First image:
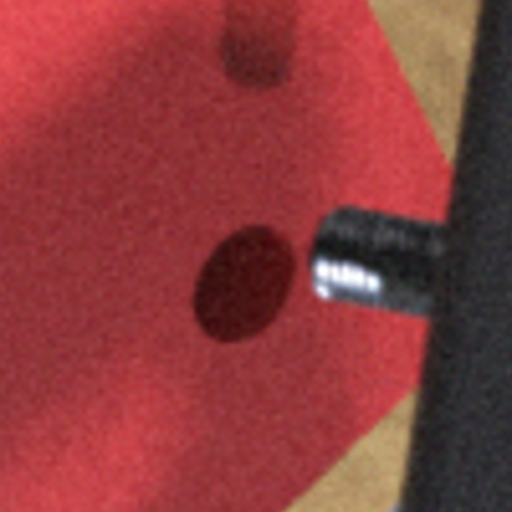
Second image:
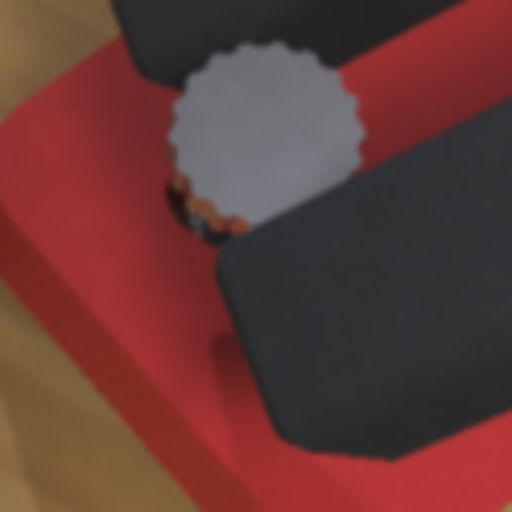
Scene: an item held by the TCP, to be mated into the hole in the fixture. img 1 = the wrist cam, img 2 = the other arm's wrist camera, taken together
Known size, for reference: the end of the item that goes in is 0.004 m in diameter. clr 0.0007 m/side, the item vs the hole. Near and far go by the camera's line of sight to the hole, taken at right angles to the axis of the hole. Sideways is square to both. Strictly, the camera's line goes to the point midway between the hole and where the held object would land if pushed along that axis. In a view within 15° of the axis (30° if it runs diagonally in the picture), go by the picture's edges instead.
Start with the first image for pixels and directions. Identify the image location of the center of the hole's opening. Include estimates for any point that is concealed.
(245, 284)
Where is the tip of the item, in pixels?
(338, 251)
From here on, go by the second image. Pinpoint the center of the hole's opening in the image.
(209, 196)
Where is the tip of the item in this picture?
(223, 216)
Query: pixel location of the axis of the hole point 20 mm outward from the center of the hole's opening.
(301, 50)
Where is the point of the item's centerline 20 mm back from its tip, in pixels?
(262, 141)
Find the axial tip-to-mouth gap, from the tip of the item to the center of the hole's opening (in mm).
4.7 mm
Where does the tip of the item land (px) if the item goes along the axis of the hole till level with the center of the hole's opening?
(203, 246)
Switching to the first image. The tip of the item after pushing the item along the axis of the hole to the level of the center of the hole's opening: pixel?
(268, 209)
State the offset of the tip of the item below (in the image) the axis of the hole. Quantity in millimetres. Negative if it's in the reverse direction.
-3.1
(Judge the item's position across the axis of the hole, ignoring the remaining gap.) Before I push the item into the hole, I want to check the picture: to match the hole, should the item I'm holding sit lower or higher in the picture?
lower
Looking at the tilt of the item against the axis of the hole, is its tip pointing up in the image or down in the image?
down
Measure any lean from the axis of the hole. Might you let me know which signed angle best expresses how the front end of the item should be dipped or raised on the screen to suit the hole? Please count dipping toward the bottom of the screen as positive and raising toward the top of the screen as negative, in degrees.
-15°
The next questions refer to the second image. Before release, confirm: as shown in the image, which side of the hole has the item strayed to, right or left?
Left
